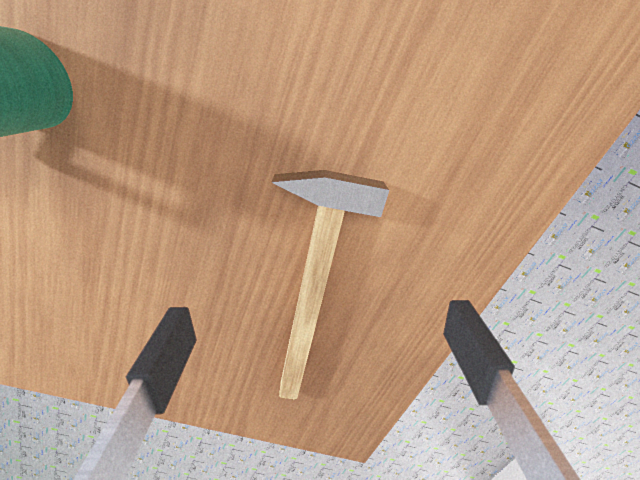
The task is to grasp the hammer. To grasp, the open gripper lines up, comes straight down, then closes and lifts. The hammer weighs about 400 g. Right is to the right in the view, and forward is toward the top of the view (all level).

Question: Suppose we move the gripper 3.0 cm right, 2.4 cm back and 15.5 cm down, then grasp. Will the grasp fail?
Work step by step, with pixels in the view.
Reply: Open fingertips: (294, 221) and (409, 218)
Their height above the table: 2.0 cm
Way in: clear.
The fingers overlap it by 0.4 cm from their tips.
They only catch its edge, so the first finger pushes it aside.
Answer: Yes

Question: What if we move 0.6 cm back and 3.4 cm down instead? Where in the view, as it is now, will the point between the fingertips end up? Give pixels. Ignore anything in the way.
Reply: (318, 283)

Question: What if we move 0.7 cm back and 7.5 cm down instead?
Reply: (317, 246)

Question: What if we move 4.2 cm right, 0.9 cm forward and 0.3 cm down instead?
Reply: (429, 296)

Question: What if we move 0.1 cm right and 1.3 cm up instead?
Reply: (324, 346)
